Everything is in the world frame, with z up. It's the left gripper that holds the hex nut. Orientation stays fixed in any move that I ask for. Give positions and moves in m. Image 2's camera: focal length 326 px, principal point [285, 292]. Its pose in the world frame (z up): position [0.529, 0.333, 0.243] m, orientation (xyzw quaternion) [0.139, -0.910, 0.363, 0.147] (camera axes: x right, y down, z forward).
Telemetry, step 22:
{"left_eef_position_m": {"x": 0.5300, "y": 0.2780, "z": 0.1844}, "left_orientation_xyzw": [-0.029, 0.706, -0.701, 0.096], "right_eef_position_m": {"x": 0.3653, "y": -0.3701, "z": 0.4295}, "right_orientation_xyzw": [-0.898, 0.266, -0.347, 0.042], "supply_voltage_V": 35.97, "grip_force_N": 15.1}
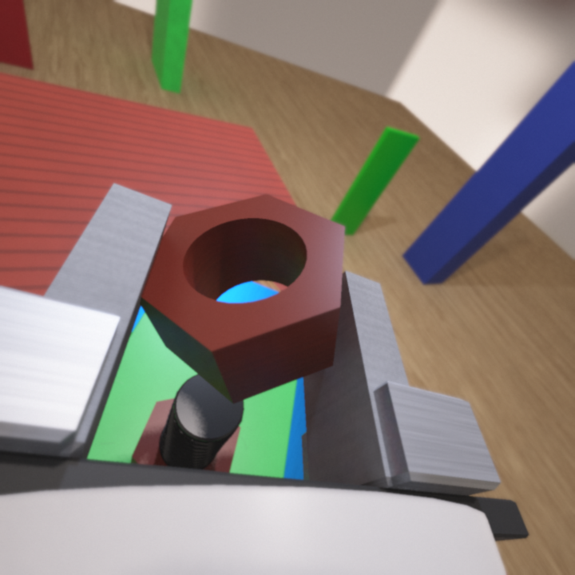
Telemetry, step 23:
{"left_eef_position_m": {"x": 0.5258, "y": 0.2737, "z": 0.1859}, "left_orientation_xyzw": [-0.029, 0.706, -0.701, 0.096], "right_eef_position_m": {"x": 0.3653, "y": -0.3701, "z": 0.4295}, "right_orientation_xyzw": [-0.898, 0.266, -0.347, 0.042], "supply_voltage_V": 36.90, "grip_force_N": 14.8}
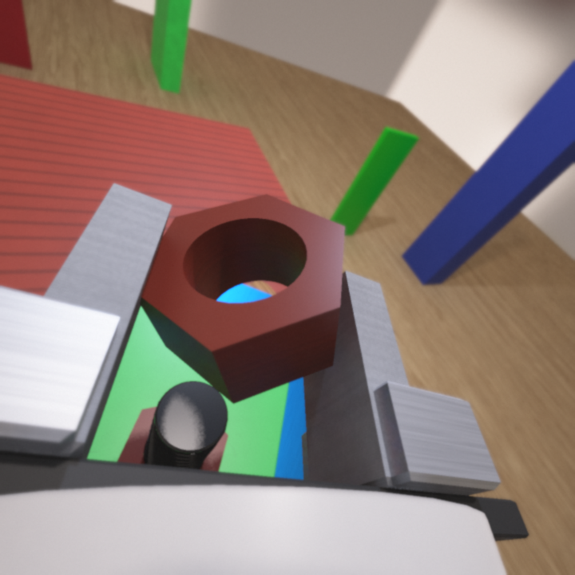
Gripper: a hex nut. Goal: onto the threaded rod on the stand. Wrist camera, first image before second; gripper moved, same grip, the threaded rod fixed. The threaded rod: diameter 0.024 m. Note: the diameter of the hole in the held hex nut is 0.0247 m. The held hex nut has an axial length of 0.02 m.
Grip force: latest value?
14.8 N
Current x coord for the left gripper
0.5258
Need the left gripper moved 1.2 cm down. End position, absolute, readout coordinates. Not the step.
{"x": 0.5258, "y": 0.2737, "z": 0.1739}
